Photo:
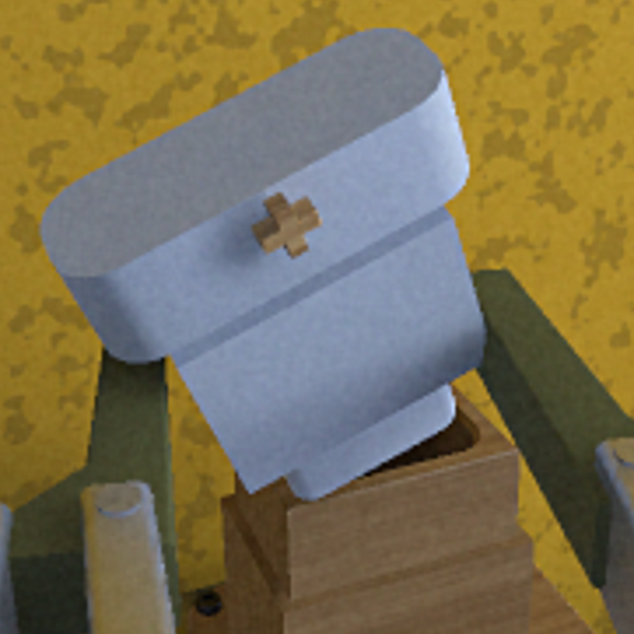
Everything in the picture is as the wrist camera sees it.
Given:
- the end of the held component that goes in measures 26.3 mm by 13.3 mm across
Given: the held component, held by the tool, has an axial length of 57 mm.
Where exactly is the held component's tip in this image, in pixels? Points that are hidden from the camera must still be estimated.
x=363, y=431

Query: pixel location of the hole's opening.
x=371, y=433

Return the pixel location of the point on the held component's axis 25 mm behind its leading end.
x=315, y=323

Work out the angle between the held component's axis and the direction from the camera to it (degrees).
37.0

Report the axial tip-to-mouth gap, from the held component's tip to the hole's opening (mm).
7.4

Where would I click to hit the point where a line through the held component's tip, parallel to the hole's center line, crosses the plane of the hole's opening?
x=363, y=473

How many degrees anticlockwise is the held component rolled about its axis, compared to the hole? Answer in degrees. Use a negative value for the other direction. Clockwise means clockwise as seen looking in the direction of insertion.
-0.5

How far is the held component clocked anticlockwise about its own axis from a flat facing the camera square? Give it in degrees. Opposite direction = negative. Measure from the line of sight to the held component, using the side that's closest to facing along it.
7.4

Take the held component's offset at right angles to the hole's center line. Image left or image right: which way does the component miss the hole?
Image left

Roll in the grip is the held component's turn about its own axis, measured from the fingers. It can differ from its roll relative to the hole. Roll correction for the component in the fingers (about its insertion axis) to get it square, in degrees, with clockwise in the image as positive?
16.4°

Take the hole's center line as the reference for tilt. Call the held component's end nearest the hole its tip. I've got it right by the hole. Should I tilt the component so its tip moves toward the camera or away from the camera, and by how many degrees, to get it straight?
Tip toward the camera, 20.7°

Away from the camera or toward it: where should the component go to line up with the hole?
Away from it

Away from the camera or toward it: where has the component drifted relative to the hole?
Toward it

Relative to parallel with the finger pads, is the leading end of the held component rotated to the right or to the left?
Right

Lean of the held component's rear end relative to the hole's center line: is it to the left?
Yes

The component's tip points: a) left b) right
b
